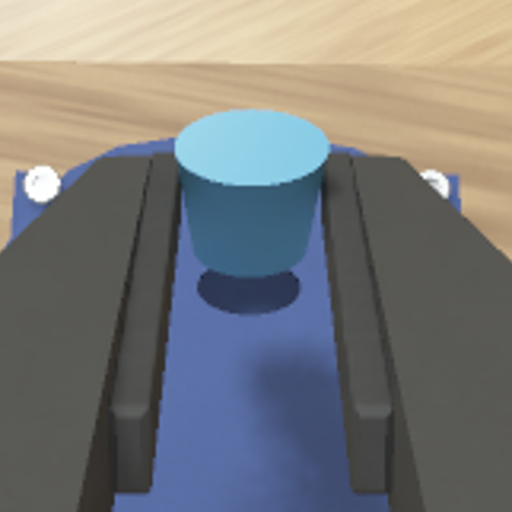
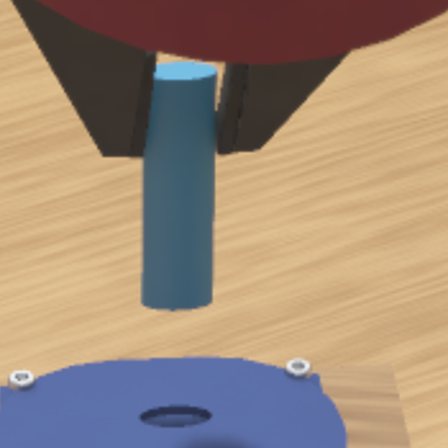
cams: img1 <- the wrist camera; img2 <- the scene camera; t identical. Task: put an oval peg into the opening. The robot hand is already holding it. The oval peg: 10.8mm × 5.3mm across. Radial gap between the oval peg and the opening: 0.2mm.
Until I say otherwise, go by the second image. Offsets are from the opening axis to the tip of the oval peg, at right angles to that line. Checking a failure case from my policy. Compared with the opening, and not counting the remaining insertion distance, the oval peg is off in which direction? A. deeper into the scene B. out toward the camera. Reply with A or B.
A
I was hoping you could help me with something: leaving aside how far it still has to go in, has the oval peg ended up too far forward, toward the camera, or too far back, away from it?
back
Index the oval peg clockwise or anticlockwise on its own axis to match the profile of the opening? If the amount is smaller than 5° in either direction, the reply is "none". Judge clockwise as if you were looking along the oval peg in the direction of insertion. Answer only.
none
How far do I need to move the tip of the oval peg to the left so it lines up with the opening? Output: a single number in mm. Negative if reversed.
0.0
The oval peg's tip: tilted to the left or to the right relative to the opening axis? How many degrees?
left, 0.2°
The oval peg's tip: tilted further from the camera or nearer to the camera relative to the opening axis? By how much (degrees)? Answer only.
nearer, 1.0°
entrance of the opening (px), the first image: [248, 287]
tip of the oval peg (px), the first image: [249, 248]
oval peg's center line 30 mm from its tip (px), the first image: [251, 176]
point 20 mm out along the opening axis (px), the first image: [248, 258]
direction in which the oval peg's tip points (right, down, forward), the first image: [0.00, 0.41, 0.91]
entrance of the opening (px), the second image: [175, 416]
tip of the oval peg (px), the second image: [177, 301]
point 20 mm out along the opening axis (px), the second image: [176, 305]
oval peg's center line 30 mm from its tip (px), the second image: [179, 125]
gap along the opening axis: 20.1 mm
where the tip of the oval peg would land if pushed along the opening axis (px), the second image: [175, 413]
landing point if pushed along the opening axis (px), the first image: [250, 278]
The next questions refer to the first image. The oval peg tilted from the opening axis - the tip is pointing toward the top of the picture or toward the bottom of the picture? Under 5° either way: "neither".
neither
